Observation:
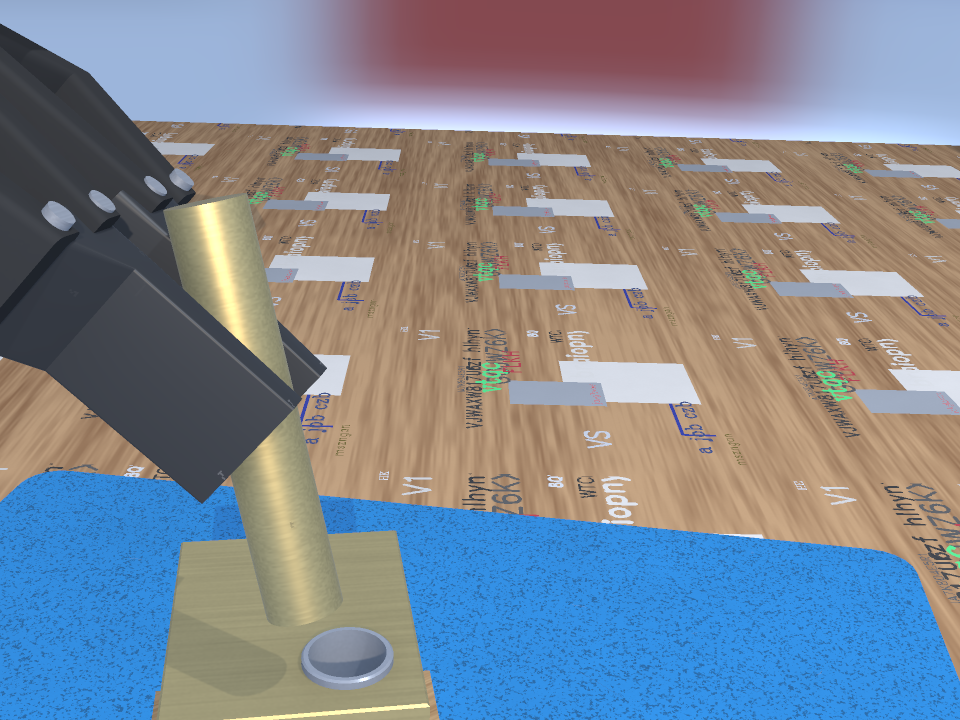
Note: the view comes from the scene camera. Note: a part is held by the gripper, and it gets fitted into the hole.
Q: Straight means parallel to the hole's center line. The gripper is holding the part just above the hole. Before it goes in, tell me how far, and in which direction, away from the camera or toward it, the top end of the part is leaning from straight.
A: 10 degrees, away from the camera

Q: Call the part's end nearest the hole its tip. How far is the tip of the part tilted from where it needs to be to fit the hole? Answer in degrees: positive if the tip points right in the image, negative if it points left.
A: +11°

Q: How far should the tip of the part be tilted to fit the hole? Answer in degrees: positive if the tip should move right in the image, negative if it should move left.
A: -11°

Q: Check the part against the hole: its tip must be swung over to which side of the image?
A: Left

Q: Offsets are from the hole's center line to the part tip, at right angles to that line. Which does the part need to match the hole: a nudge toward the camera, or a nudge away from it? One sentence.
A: It needs a nudge away from the camera.

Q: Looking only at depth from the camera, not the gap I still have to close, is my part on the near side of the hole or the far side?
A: It's on the near side.

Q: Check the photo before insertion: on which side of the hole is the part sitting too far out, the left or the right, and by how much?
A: The left, 7.7 mm

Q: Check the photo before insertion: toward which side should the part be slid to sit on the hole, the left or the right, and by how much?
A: The right, 7.7 mm
